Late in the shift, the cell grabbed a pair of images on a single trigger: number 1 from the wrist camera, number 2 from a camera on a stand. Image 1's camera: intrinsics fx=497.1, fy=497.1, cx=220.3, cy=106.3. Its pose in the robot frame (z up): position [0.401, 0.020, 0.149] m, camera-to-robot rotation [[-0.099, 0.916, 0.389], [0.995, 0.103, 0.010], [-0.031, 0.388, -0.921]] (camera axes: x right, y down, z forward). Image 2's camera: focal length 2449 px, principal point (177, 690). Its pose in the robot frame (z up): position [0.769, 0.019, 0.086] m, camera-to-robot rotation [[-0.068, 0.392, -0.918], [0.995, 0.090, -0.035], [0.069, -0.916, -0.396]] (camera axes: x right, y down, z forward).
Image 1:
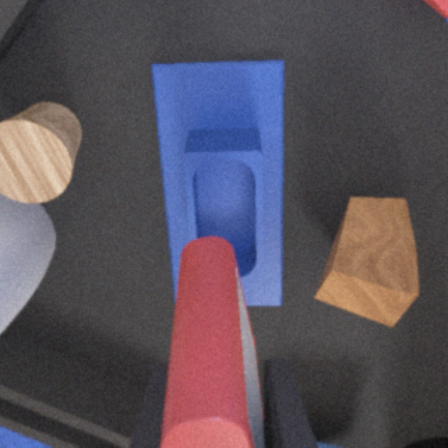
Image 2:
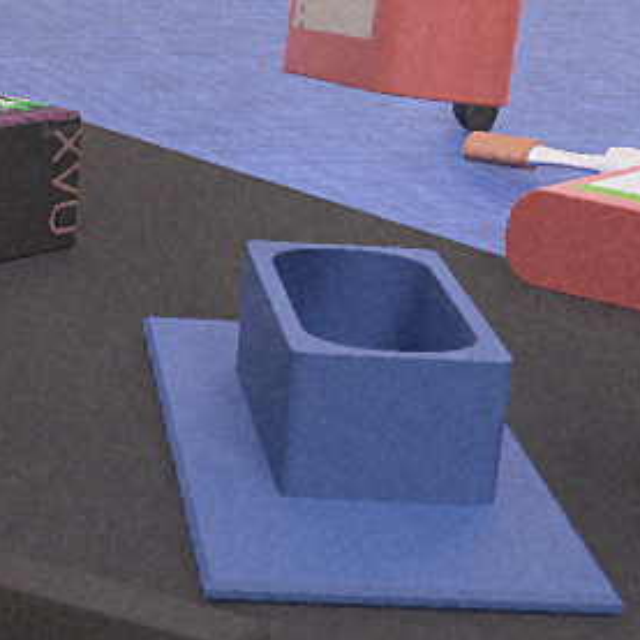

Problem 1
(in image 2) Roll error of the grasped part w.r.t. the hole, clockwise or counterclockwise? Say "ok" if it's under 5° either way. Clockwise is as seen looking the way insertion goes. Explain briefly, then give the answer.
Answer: Across its leading end, its midline runs from (323, 81) to (452, 95)
Matched to the hole, that would run from (321, 80) to (455, 95)
So it's rolled about 9° counterclockwise
=> Counterclockwise
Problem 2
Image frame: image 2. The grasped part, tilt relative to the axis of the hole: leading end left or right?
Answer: Left
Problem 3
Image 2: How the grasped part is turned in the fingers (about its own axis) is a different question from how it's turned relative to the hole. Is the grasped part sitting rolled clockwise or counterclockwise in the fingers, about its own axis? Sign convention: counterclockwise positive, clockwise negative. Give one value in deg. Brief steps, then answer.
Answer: Across its leading end, its midline runs from (323, 81) to (452, 95)
Square in the fingers, that would run from (321, 80) to (455, 95)
So it's rolled about 11° counterclockwise
=> 11
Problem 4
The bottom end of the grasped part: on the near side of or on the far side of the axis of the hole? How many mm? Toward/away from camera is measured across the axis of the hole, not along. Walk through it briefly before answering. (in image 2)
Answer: Image 2: leading end at (388, 88), hole at (369, 296)
Image 1: leading end at (218, 301), hole at (225, 222)
Let g be the gap along the axis, d the offset away from image 2's camera, and s the offset to the right in image 2
s ≈ -0.2 mm
In image 2 it looks 21.9 mm out along the axis: 0.97 g + 0.24 d = 21.9
In image 1 it looks 21.5 mm out along the axis: 0.59 g - 0.81 d + 0.08 s = 21.5
Solving: g = 24.7 mm, d = -8.6 mm
=> Near side, 8.6 mm
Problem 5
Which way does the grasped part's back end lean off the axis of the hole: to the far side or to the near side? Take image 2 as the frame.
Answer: Far side
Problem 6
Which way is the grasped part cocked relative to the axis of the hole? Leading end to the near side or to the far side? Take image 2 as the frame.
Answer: Near side
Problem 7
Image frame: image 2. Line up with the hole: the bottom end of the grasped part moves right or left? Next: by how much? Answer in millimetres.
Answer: Right, 0.2 mm
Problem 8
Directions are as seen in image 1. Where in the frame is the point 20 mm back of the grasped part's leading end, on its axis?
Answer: (219, 356)
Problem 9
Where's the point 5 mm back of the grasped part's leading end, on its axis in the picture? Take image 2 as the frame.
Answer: (395, 39)
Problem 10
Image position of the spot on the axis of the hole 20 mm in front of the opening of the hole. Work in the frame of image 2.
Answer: (387, 118)
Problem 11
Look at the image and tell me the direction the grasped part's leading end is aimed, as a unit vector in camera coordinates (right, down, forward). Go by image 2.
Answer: [-0.11, 0.95, 0.28]
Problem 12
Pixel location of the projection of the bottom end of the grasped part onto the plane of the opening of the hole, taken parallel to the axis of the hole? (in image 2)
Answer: (365, 315)
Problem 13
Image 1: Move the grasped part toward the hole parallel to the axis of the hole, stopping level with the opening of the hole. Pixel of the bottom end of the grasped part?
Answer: (221, 244)
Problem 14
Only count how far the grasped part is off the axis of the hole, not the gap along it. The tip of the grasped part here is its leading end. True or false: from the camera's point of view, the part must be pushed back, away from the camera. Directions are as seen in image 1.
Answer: False
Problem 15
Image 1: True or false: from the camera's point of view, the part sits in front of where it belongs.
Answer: False
